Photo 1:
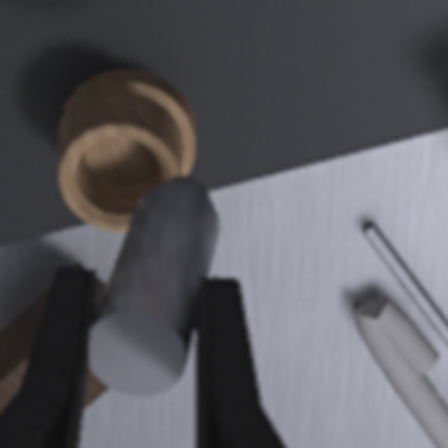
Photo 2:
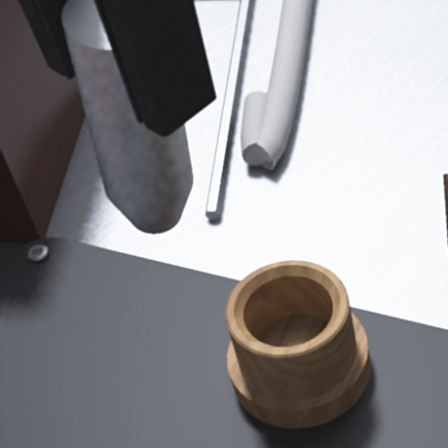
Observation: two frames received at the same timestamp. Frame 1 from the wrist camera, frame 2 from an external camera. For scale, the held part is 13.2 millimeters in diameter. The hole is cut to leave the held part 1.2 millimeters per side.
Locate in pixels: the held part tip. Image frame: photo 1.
(184, 197)
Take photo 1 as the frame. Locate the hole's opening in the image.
(119, 180)
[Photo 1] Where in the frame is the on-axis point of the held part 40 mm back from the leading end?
(137, 348)
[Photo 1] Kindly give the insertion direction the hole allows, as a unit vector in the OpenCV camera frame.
[0.08, -0.42, 0.90]
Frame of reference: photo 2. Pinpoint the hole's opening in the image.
(287, 305)
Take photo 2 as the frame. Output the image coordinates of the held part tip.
(156, 214)
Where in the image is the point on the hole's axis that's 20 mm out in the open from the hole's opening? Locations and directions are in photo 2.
(269, 229)
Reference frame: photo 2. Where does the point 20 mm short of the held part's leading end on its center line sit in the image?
(137, 126)
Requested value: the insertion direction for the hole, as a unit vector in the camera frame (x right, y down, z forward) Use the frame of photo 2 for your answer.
[0.01, 0.62, 0.79]
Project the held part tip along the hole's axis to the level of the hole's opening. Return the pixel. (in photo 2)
(189, 314)
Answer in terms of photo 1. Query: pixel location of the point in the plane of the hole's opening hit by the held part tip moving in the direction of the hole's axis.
(192, 125)
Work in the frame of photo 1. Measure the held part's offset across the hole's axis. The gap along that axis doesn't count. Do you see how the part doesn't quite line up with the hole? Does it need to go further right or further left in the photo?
It needs to go further left.
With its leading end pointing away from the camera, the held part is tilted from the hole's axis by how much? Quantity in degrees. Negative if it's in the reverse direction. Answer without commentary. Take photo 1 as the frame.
-2
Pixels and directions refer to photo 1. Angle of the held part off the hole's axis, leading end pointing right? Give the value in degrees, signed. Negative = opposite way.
6
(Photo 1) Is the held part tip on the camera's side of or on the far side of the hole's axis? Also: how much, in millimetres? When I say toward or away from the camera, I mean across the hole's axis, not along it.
camera's side, 12.6 mm
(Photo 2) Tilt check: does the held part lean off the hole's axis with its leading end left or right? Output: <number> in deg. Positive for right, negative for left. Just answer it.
-4
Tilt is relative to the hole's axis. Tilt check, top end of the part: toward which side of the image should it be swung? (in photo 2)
Left
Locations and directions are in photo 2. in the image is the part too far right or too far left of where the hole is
too far left
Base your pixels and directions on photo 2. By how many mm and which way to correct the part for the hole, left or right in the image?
16.3 mm right
